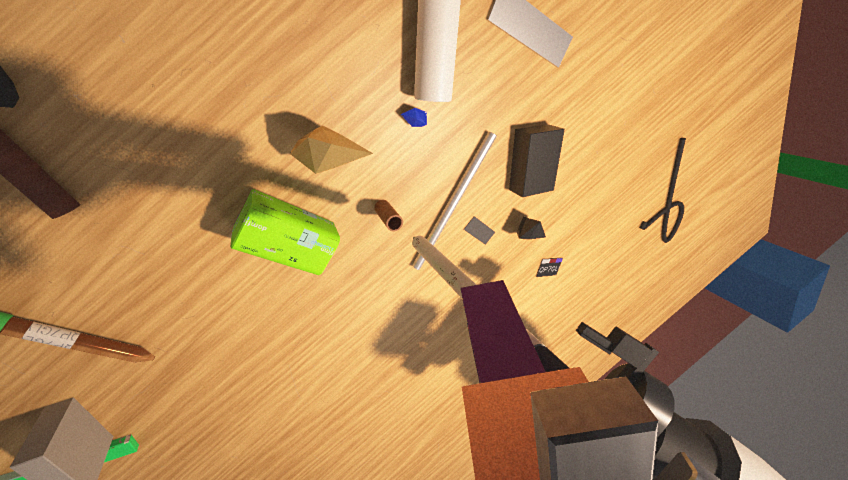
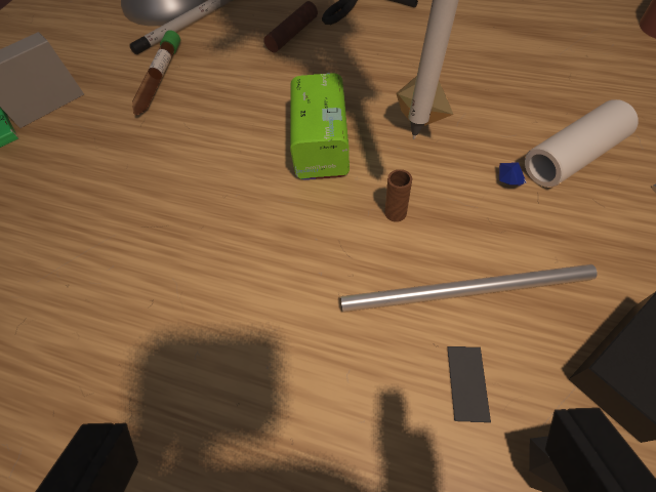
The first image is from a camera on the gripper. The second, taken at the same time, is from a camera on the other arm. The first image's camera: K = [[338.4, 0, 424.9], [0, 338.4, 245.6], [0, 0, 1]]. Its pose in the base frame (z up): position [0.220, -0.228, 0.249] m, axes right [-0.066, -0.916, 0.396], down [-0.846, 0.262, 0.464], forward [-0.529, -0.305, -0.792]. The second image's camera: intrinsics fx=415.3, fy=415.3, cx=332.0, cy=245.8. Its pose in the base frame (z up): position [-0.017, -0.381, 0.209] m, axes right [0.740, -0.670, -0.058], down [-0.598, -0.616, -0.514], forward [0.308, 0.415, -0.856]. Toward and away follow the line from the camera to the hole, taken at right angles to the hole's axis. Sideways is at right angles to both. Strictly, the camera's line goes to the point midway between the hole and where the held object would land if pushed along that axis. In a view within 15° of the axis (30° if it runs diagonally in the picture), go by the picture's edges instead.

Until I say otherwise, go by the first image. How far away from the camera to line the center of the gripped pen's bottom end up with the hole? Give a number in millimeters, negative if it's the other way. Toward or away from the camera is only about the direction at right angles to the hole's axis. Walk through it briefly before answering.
The first image: leading end at (413, 237), hole at (394, 223)
The second image: leading end at (413, 138), hole at (400, 178)
Let g be the gap along the axis, d the offset away from the first image's camera, and s the offset to the right in the first image
s ≈ 4.1 mm
In the first image it looks 15.1 mm out along the axis: 0.52 g + 0.85 d - 0.01 s = 15.1
In the second image it looks 19.5 mm out along the axis: 0.65 g - 0.75 d - 0.13 s = 19.5
Solving: g = 30.1 mm, d = -0.6 mm
Answer: 0.6

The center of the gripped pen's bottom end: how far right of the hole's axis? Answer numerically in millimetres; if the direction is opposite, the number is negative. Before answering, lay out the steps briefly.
Leading end at (413, 237), hole at (394, 223)
Gap along the axis ≈ 30.2 mm
Pushed straight in, it lands at (398, 219)
Its miss has a component of 5.5 px right
Scale that way ≈ 1.34 px/mm
Offset = 5.5 / 1.34 = 4.1 mm
Answer: 4.1

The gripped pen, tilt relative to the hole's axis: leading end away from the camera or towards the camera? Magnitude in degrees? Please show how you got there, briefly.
If it were straight, the gripped pen would be seen about 35° from end-on
It's seen about 25° from end-on
Its rear end leans 35 - 25 = 10° towards the camera, so its leading end points away from the camera
Answer: Away, 10 deg
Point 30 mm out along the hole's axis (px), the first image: (409, 241)
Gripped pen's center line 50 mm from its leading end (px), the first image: (441, 264)
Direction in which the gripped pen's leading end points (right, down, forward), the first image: [-0.34, -0.32, 0.89]
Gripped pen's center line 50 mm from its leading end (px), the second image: (438, 31)
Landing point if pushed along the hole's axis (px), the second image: (407, 179)

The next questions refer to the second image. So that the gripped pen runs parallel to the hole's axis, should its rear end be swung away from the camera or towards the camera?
Towards
